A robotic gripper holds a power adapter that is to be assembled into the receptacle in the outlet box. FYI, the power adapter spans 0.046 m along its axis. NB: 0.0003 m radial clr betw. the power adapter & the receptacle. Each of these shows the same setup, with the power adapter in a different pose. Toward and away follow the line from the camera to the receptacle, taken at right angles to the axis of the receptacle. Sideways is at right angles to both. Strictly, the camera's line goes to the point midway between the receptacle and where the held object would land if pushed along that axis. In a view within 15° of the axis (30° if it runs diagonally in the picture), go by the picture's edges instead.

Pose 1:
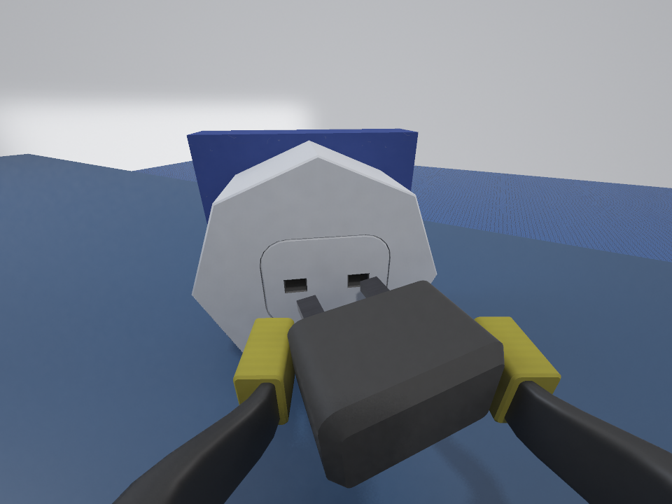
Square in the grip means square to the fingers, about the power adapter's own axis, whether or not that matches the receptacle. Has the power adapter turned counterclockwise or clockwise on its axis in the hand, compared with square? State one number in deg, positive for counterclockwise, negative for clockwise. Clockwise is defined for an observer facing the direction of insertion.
4
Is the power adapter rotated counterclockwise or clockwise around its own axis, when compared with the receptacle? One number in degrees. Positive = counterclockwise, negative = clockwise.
5
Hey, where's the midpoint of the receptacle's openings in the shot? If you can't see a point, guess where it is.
[327, 283]
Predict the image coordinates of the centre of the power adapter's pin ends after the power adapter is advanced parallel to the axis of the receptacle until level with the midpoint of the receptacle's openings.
[335, 282]

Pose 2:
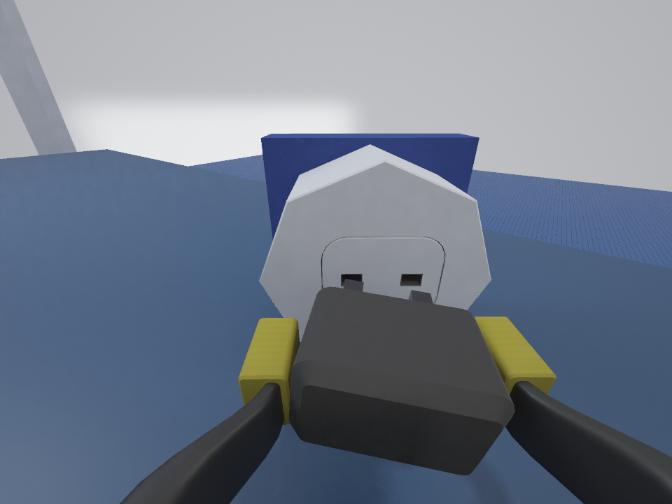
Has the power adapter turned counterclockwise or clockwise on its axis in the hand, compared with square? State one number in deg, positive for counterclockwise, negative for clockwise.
-6
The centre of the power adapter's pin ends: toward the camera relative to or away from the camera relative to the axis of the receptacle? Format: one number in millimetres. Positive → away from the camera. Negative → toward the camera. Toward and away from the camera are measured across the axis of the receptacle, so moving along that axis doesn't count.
-2
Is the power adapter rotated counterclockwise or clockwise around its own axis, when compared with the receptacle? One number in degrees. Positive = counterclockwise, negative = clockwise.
-6
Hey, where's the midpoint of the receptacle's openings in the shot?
[381, 280]
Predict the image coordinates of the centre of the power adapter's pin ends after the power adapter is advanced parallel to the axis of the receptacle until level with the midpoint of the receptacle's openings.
[381, 275]

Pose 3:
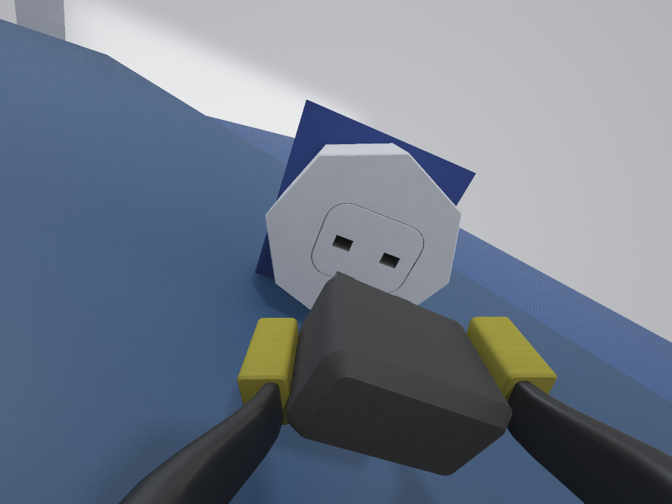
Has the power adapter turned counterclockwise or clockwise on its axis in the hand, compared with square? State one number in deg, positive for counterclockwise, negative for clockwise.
-26
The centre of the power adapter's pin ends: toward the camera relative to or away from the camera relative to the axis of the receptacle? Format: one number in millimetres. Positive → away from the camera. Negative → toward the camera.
0
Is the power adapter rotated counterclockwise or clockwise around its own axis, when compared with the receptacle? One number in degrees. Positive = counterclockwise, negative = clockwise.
-5
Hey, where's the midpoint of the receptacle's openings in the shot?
[366, 252]
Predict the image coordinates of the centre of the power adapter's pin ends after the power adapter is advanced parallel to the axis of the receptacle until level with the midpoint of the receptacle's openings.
[366, 252]

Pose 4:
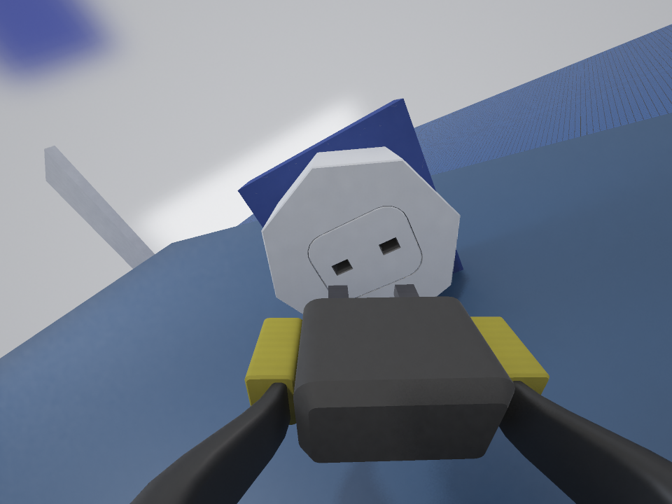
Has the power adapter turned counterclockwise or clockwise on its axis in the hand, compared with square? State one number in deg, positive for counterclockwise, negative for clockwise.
0
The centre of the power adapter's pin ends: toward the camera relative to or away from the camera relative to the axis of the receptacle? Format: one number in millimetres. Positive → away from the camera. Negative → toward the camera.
-2
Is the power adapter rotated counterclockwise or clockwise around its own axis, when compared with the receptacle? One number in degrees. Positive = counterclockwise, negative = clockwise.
-27
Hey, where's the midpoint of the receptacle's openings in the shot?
[365, 257]
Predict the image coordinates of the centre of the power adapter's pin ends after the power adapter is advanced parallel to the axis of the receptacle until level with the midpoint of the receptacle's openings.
[363, 253]

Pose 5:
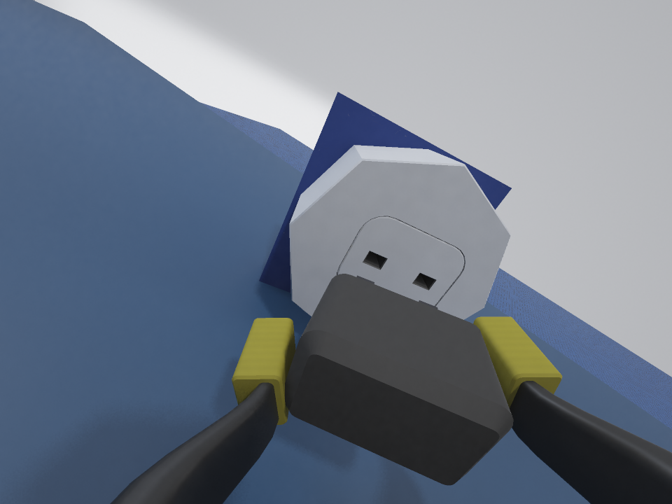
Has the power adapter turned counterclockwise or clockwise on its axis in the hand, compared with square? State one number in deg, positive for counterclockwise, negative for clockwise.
-18
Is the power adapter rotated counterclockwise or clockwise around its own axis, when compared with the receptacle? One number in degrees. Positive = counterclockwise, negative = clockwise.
9
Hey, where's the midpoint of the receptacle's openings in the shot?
[400, 271]
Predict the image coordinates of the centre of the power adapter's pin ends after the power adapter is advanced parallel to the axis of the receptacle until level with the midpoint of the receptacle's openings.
[387, 273]

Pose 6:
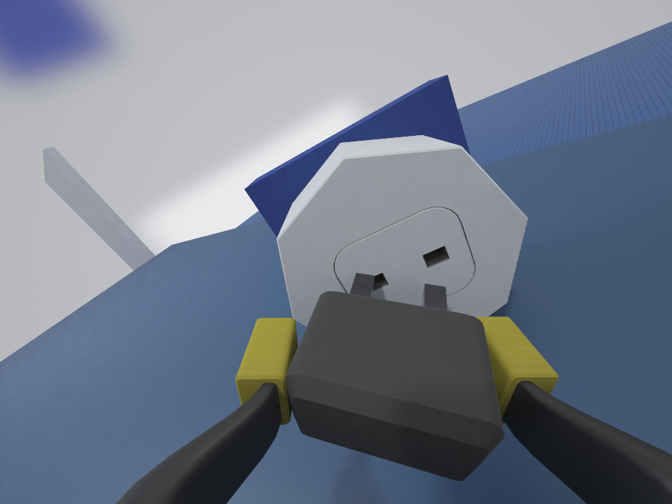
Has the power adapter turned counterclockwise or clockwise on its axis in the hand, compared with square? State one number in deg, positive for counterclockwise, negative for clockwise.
1
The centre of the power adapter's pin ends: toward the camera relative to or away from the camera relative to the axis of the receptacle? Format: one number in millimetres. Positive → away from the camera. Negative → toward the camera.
0
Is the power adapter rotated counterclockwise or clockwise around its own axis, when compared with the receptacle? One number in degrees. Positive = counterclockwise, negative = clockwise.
-27
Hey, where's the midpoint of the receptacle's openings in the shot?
[405, 270]
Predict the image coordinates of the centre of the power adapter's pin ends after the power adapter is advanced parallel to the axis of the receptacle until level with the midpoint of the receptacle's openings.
[395, 274]

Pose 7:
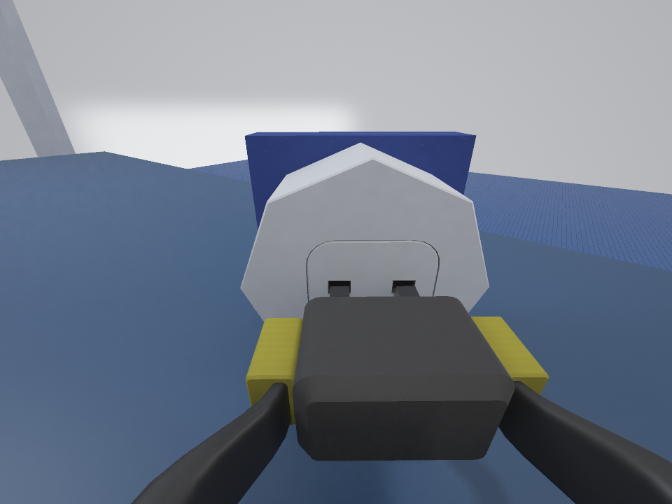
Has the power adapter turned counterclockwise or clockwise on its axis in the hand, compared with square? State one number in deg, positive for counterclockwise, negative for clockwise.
0
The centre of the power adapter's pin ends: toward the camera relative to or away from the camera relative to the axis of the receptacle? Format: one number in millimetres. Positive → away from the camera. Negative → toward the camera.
0
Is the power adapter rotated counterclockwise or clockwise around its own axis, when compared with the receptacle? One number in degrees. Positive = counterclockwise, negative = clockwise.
0
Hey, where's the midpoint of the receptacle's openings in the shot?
[371, 287]
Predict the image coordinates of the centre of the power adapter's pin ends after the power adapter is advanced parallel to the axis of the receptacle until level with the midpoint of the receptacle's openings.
[371, 287]

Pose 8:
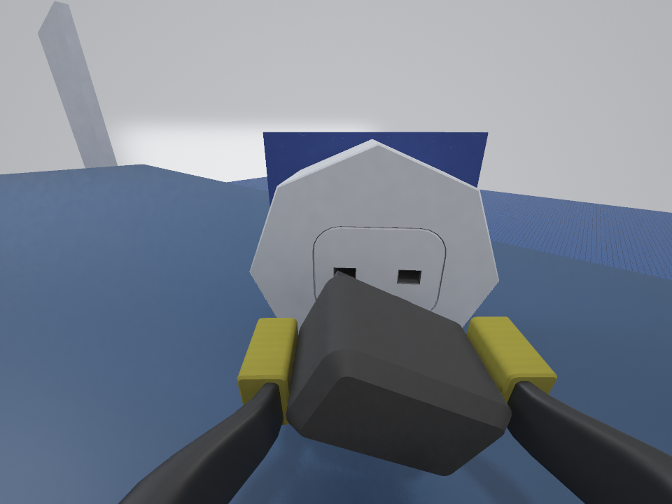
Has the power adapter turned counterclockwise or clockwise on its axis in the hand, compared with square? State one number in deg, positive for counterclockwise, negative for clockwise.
-27
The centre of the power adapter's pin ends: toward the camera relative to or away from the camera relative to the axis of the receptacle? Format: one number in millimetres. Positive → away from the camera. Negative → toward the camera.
3
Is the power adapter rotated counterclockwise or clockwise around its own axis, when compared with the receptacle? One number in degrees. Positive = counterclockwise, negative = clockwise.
-27
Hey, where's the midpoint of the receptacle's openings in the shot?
[376, 276]
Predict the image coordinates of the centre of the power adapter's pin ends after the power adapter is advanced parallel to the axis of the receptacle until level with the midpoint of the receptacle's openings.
[371, 284]
